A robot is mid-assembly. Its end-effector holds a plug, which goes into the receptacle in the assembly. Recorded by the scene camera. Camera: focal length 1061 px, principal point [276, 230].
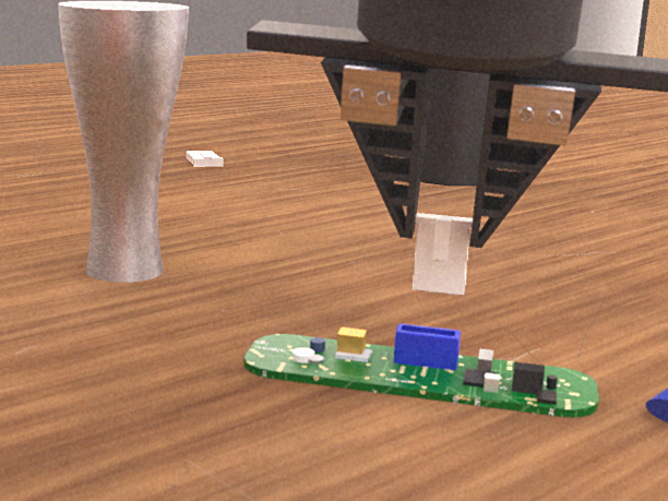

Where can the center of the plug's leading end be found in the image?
[438, 290]

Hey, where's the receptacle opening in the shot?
[428, 330]

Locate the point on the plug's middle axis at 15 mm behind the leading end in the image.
[441, 247]

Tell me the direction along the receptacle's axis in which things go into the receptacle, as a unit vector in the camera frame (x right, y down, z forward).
[-0.04, 0.96, 0.27]

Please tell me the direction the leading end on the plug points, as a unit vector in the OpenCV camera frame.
[-0.04, 0.96, 0.27]

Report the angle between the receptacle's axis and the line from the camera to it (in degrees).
70

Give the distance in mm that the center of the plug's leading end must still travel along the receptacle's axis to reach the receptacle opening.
12 mm

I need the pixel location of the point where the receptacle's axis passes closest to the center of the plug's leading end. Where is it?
[430, 296]

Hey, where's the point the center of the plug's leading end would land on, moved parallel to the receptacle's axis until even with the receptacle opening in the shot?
[435, 324]

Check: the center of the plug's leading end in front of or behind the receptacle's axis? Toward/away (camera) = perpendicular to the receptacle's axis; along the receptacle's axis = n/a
behind

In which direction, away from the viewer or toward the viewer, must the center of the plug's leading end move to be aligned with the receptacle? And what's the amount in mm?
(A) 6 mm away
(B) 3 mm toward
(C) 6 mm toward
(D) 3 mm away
C
